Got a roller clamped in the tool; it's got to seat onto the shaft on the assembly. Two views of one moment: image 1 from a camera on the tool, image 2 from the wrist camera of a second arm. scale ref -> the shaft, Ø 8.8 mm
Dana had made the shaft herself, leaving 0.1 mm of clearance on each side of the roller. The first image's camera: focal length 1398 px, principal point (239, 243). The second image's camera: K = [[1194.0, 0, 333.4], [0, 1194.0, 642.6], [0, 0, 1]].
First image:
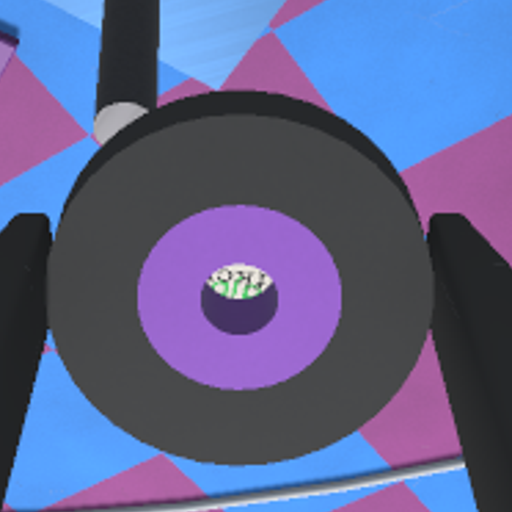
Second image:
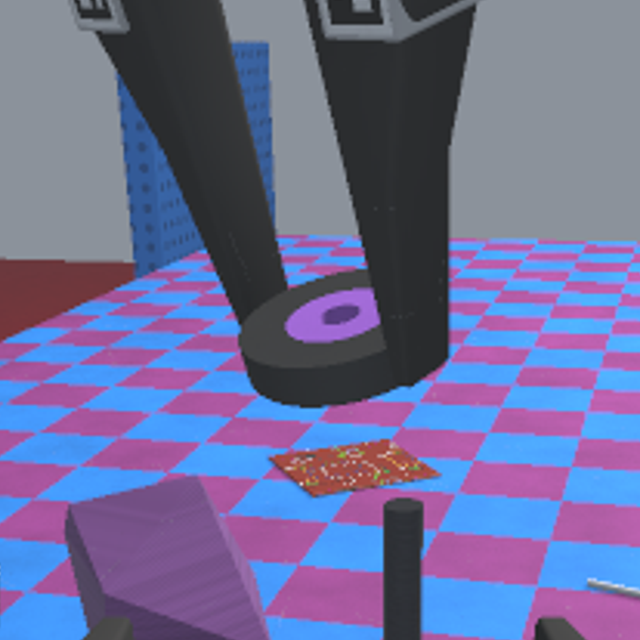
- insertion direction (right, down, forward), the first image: [-0.03, -0.65, 0.76]
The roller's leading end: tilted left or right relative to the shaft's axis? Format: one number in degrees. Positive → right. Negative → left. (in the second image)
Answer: 11
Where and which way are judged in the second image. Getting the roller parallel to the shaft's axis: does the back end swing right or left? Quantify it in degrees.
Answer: right, 11°
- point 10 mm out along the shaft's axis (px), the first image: (122, 173)
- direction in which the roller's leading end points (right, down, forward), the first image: [0.00, -0.41, 0.91]
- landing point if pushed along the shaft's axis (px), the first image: (232, 115)
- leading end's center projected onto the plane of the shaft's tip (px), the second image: (351, 490)
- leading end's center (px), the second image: (349, 355)
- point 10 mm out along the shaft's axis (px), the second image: (403, 461)
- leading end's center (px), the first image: (239, 265)
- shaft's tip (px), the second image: (403, 504)
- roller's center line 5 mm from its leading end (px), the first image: (239, 282)
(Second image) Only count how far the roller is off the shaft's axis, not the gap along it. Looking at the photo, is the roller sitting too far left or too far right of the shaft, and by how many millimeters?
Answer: Too far left, 11.8 mm
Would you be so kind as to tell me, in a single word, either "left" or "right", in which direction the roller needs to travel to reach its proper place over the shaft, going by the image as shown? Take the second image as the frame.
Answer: right
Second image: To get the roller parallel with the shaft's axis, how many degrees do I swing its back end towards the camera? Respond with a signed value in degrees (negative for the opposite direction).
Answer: -13
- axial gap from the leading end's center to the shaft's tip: 31.1 mm
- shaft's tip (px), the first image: (125, 128)
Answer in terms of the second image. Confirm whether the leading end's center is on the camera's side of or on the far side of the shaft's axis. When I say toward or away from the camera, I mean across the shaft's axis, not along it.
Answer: far side
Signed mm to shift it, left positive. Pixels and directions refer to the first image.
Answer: 15.0 mm
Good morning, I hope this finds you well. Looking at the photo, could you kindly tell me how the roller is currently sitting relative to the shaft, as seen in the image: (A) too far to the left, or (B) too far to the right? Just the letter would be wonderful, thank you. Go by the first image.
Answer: B
